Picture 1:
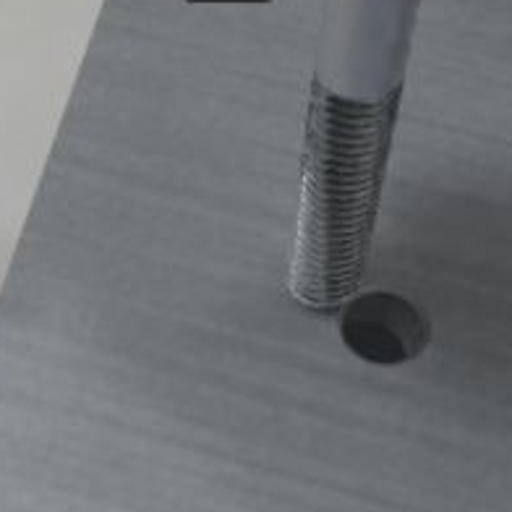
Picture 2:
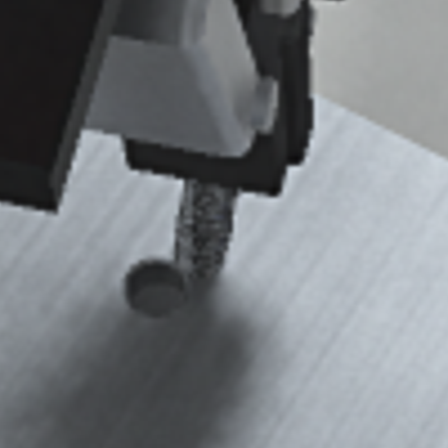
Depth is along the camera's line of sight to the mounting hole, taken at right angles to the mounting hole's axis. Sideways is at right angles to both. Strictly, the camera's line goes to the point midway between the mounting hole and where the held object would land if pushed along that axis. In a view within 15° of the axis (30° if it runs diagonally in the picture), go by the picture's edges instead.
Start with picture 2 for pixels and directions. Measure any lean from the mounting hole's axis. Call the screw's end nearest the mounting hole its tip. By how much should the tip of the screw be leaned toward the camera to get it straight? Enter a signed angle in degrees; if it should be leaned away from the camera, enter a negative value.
-4°

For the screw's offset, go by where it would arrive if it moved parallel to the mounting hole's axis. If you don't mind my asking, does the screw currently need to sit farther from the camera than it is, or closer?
closer

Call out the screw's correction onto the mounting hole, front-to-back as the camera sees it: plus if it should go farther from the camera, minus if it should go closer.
-3.0 mm

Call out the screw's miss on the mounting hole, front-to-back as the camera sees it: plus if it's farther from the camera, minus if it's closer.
+3.0 mm

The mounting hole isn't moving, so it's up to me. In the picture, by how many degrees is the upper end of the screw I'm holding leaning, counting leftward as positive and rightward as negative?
-9°

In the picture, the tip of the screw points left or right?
left

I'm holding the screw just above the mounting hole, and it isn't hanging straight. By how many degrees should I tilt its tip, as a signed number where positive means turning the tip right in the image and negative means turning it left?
9°

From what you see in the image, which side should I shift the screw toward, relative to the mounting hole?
The left
